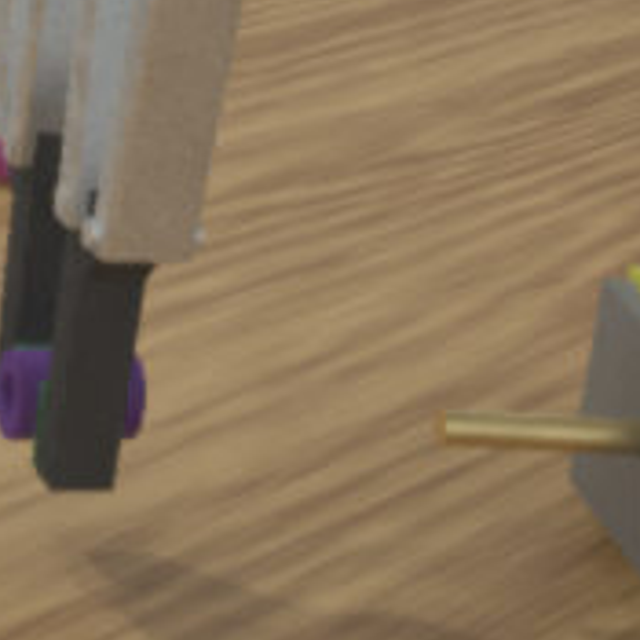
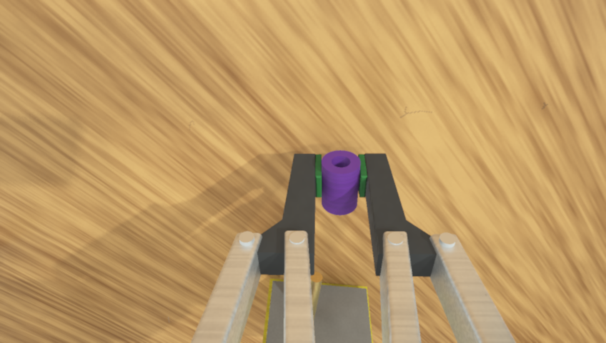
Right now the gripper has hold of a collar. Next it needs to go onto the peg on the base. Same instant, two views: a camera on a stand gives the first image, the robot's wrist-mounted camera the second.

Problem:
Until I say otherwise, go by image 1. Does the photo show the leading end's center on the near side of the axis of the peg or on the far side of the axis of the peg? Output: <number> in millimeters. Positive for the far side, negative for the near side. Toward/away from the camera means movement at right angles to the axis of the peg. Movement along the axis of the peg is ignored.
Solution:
3

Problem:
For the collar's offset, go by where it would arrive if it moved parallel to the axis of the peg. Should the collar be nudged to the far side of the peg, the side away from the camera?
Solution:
No

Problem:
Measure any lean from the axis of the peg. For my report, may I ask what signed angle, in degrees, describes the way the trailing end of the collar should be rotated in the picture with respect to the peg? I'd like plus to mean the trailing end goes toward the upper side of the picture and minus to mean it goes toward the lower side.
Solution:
+3°

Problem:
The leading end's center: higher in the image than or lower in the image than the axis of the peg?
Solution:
Higher

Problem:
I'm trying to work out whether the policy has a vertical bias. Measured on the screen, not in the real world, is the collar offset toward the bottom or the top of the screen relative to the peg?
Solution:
Top

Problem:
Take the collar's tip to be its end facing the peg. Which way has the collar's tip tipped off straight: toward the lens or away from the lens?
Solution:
Away from the lens, by 6°.

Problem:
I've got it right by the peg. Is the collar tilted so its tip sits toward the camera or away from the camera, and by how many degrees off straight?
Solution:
Tip away from the camera, 6°
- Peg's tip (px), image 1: (441,427)
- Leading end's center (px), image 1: (132,395)
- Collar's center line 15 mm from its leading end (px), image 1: (43,394)
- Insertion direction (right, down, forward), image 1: [0.96, 0.09, 0.25]
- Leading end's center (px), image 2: (339,203)
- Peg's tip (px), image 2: (316,277)
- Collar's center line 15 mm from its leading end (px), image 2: (340,174)
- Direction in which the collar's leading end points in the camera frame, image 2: [0.03, 0.78, 0.63]
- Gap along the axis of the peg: 52 mm
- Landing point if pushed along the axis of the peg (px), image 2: (323,279)
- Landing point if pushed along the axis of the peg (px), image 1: (436,412)
